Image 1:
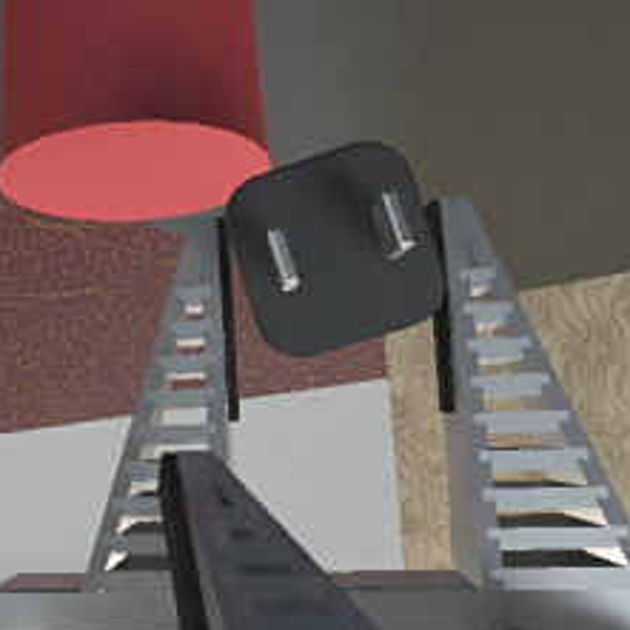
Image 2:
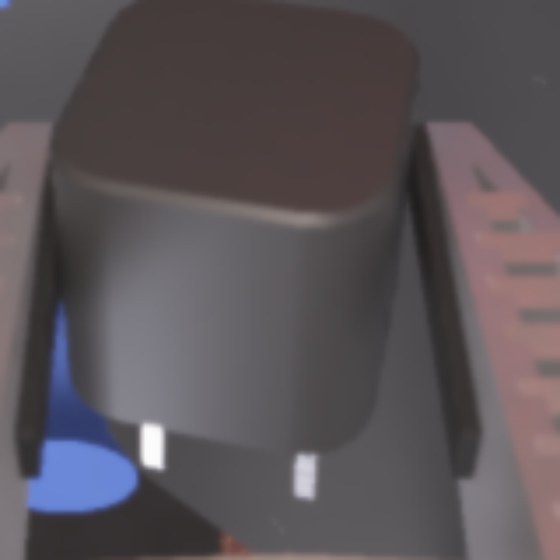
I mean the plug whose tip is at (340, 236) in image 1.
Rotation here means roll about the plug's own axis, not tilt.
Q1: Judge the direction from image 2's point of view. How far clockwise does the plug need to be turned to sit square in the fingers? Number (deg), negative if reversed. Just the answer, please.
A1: -14

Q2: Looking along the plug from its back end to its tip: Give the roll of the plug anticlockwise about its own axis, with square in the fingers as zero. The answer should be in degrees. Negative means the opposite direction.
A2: -14

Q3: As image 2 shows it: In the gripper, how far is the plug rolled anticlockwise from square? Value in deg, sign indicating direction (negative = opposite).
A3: -14

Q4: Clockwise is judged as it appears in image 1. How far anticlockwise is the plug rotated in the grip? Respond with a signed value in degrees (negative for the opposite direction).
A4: 14
